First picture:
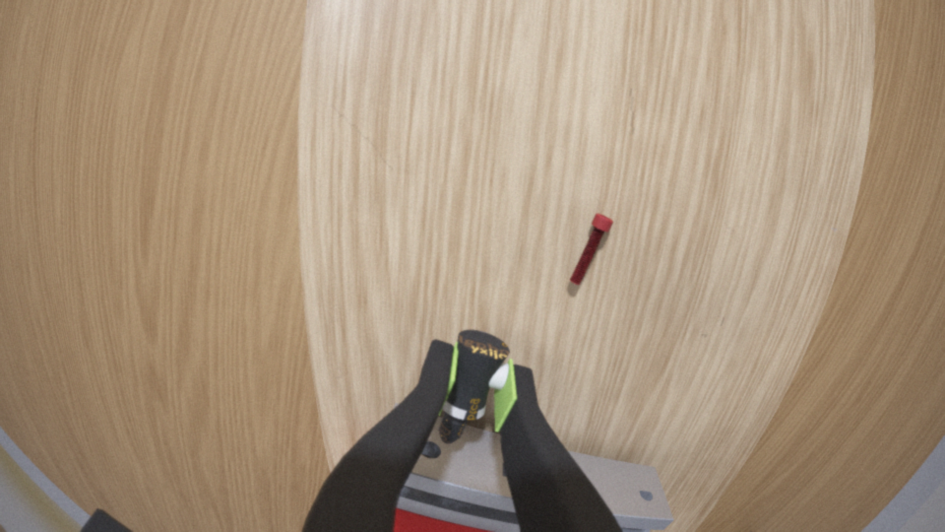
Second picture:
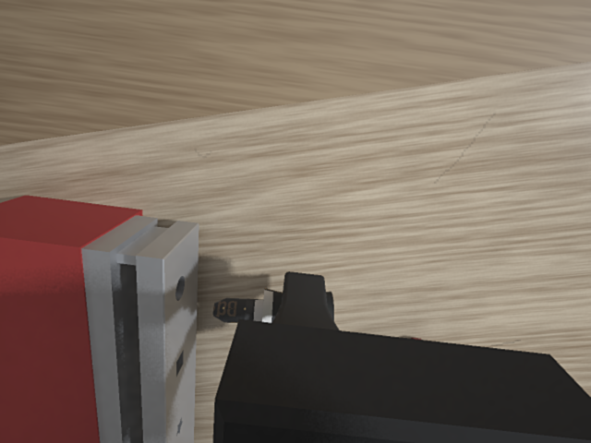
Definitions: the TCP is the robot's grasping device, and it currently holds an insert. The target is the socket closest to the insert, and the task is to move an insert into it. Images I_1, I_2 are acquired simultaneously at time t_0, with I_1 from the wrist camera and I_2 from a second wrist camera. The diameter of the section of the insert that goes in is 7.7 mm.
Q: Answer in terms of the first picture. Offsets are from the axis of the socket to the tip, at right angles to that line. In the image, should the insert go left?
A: Yes
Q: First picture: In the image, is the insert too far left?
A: No
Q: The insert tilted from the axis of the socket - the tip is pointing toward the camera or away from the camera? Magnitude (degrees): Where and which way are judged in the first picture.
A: Toward, 5 degrees
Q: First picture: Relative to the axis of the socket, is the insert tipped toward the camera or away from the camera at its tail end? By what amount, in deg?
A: Away, 5 degrees
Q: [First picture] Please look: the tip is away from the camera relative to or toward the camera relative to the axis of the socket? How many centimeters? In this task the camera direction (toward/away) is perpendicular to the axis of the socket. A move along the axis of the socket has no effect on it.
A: Toward, 0.46 cm
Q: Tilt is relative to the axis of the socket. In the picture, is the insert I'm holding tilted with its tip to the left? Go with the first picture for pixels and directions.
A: No
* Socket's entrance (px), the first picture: [429, 449]
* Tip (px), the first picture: [447, 439]
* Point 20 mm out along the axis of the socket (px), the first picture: [446, 411]
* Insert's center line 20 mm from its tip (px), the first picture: [465, 391]
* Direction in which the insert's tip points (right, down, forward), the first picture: [-0.30, 0.91, 0.27]
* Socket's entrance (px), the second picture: [180, 288]
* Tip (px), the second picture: [214, 309]
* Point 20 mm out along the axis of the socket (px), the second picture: [240, 296]
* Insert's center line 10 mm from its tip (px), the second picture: [245, 311]
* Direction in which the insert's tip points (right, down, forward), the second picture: [-1.00, -0.06, -0.06]
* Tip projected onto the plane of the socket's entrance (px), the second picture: [174, 304]
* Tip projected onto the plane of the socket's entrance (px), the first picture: [435, 462]
